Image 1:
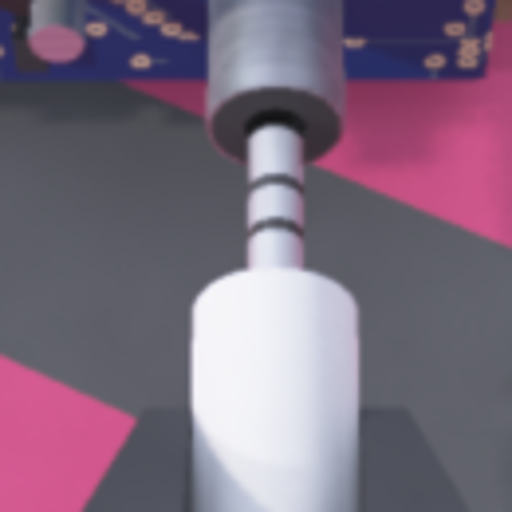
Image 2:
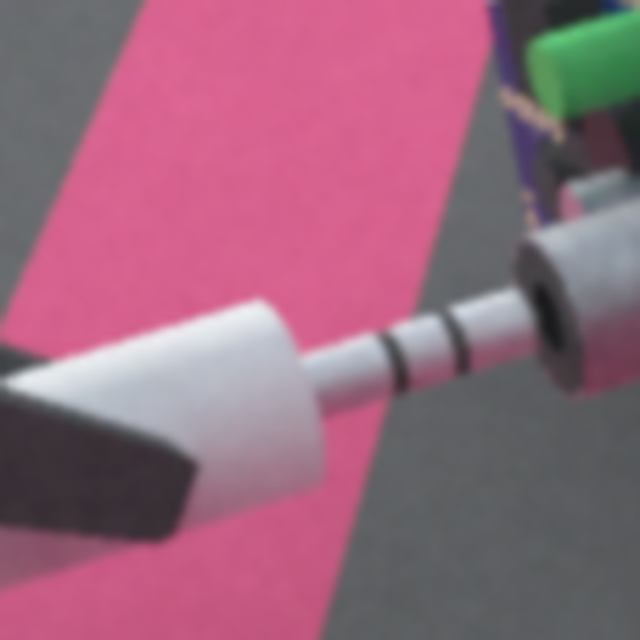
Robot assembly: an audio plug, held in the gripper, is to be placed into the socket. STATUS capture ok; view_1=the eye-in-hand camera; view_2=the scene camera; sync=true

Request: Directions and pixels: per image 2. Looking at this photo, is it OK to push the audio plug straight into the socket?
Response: Yes. It's lined up and straight, so slide it straight in.
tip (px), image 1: (275, 137)
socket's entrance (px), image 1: (275, 128)
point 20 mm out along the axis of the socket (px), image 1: (275, 383)
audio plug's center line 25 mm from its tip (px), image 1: (275, 466)
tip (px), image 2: (531, 318)
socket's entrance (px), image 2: (549, 318)
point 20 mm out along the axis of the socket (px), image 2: (197, 429)
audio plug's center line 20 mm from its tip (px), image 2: (177, 430)
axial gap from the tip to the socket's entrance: 1 mm
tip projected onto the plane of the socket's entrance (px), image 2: (548, 313)
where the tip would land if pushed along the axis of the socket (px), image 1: (275, 125)
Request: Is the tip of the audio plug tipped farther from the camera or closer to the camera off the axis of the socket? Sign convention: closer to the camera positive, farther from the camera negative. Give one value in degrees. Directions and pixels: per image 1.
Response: 0
